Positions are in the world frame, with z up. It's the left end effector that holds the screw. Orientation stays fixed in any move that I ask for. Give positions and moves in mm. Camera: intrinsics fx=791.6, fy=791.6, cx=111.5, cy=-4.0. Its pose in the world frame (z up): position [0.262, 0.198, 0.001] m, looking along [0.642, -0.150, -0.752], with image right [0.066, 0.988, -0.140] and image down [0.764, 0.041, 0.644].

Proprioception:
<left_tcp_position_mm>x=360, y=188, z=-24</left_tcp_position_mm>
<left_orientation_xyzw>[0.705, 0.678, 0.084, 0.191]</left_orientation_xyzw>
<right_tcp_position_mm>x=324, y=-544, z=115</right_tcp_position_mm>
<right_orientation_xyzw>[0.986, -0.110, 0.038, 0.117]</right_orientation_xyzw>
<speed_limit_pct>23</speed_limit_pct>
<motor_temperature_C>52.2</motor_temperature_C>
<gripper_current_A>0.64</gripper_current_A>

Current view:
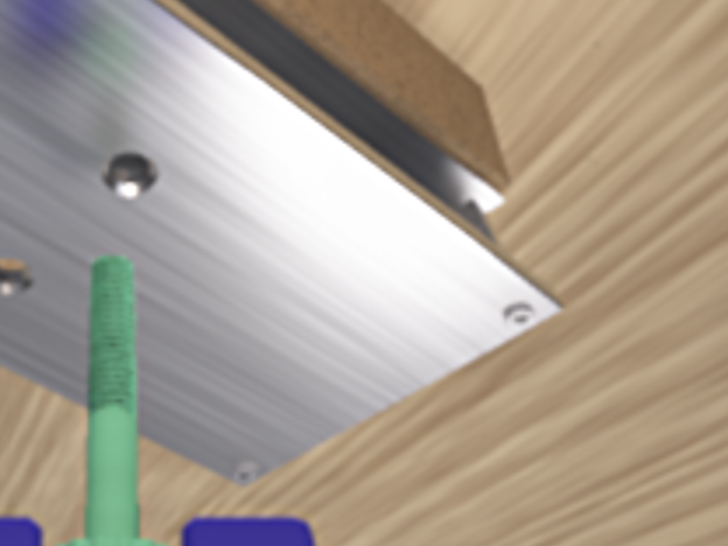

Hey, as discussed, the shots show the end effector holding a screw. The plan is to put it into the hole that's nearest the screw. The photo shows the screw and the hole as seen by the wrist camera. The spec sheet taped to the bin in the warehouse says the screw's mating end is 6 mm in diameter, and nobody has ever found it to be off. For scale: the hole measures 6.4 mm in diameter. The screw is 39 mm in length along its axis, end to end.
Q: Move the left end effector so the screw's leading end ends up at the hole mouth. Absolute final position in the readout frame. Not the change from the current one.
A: x=356, y=189, z=-36
